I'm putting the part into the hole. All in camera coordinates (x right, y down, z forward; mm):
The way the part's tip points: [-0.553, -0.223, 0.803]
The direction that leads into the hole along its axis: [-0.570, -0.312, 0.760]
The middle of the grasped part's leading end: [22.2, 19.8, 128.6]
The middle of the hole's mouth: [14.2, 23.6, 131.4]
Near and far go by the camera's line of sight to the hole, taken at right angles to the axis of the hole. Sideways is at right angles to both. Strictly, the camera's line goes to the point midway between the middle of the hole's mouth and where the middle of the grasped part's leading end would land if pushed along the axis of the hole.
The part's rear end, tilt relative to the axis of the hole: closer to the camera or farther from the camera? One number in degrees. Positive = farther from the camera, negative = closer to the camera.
-4.5

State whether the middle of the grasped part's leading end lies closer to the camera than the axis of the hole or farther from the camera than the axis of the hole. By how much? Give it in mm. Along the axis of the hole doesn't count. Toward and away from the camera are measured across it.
Farther, 1 mm

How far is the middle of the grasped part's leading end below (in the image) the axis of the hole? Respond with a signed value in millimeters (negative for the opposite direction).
-7

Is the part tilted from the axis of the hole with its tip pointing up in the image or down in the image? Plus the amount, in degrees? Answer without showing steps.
Down, 3.6 deg
